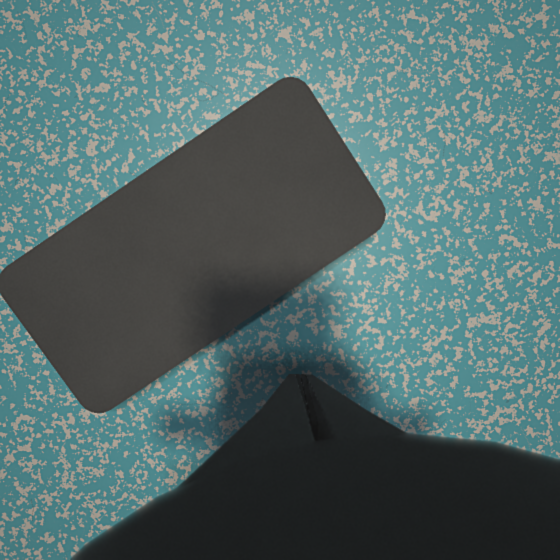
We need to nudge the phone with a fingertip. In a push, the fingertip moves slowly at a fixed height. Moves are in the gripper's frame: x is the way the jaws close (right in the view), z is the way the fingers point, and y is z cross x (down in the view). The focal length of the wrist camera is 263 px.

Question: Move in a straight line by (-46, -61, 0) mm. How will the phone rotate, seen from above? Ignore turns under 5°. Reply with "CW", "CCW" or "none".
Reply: none
